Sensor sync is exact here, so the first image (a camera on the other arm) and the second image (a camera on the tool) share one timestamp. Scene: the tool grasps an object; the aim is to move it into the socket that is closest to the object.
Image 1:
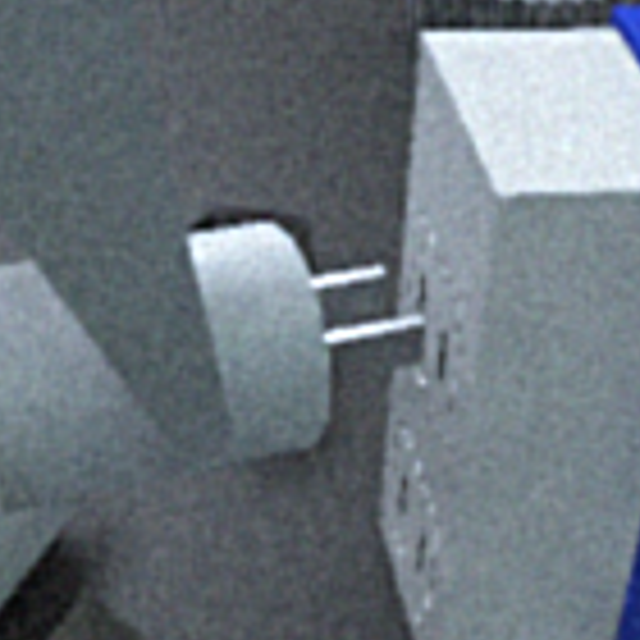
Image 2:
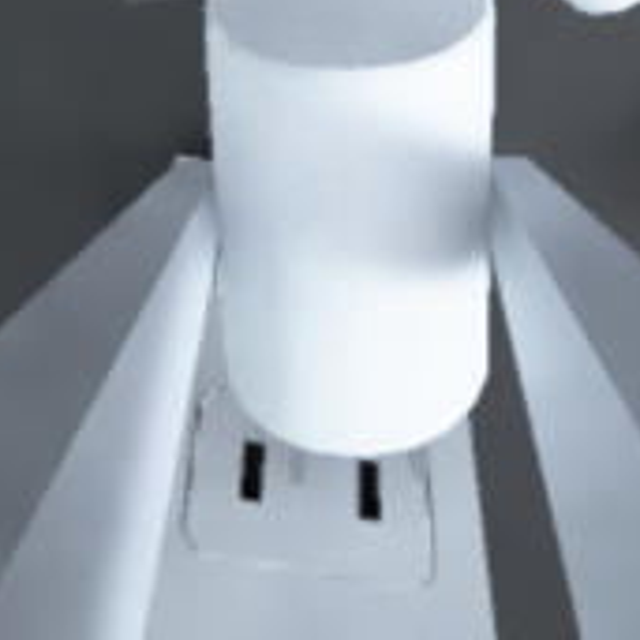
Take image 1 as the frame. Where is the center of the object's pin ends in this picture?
x=403, y=314
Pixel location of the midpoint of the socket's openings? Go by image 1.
x=431, y=326
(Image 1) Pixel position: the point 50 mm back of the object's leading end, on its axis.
x=22, y=387
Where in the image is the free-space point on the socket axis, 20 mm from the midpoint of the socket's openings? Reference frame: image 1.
x=277, y=334
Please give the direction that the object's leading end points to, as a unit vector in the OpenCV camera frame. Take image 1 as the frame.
[0.90, -0.24, 0.37]
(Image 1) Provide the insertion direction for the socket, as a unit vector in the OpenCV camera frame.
[0.97, -0.08, 0.23]
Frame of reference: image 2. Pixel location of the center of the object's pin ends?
x=357, y=459
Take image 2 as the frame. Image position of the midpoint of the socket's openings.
x=311, y=480
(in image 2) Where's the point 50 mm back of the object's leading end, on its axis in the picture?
x=349, y=51
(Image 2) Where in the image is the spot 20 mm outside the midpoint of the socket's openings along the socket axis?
x=348, y=333
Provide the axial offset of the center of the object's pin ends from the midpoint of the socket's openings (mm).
2.7 mm
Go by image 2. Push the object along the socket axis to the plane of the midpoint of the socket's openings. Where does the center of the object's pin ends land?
x=352, y=478
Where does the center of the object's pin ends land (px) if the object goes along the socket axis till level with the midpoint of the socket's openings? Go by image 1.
x=423, y=313
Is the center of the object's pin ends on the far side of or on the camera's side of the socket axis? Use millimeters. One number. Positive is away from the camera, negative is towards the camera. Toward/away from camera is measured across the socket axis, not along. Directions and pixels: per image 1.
4.3
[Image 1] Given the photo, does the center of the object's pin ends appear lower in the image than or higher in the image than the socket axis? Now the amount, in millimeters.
Higher, 1.7 mm
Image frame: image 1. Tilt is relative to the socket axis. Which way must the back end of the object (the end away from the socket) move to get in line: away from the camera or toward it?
Away from the camera
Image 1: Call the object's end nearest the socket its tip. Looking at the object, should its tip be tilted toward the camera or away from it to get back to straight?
toward
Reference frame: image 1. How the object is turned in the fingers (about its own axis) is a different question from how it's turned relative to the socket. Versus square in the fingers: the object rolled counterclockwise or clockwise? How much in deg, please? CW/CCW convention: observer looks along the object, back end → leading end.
Counterclockwise, 2 degrees
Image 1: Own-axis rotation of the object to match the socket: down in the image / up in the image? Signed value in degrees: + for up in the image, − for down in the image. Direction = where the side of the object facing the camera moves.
-2
